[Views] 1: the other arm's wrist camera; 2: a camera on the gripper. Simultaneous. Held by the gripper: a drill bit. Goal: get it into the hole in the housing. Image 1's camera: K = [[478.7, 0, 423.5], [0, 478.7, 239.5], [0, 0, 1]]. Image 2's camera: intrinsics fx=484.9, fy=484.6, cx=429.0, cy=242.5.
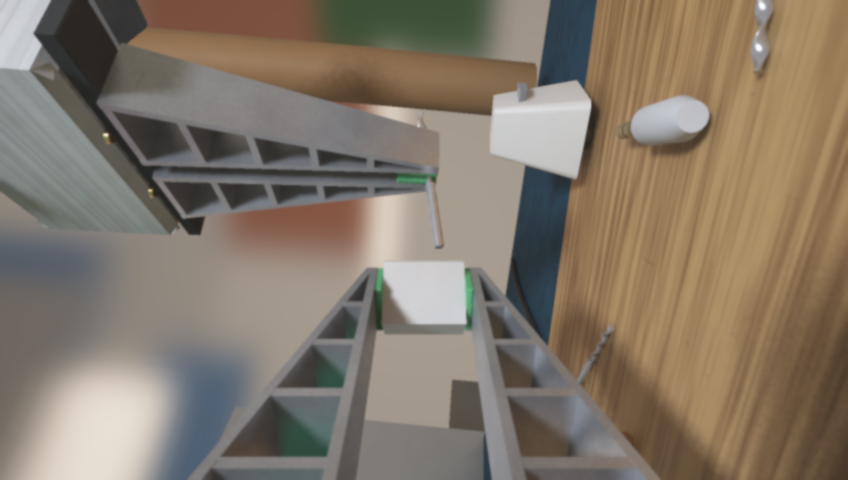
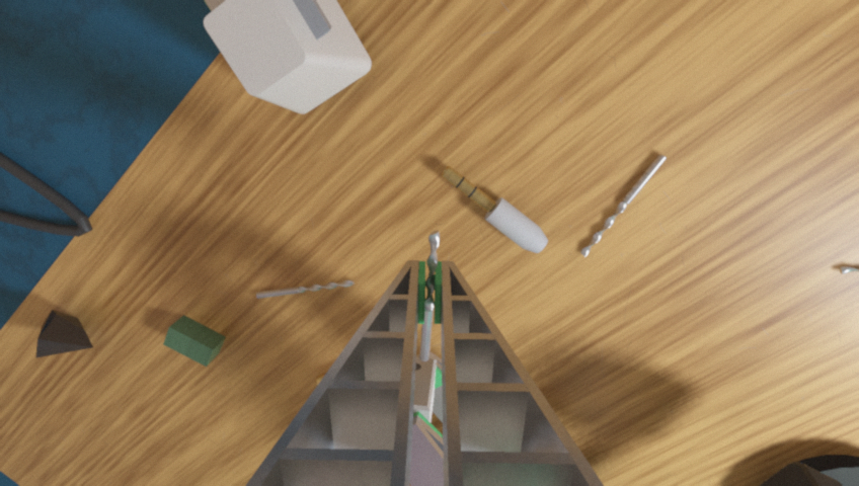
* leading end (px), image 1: [439, 247]
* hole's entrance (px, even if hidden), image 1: [444, 267]
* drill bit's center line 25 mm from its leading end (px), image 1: [430, 186]
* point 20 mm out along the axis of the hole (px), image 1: [443, 217]
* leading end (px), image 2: [424, 358]
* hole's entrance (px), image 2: [416, 366]
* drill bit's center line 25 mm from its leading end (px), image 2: [428, 310]
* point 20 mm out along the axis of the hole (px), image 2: [418, 325]
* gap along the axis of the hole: 6 mm
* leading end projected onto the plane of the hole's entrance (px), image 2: [423, 370]
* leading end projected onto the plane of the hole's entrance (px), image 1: [439, 264]
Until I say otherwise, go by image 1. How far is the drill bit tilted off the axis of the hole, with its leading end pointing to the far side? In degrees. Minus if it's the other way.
2
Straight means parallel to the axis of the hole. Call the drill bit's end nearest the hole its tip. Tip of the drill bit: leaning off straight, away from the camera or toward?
Away
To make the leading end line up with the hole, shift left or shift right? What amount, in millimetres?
right, 2 mm
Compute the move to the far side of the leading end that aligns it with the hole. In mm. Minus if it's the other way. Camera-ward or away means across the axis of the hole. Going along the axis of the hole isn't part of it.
3
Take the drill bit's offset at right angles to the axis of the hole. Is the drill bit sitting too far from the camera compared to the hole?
No
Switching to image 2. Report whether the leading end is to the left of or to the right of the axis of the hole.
right
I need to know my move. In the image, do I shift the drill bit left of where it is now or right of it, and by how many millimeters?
Left of it, 3 mm
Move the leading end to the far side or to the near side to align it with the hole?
far side
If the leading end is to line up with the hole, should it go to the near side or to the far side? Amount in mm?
far side, 2 mm
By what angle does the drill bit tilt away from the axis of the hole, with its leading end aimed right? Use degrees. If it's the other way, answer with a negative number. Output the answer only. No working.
-1
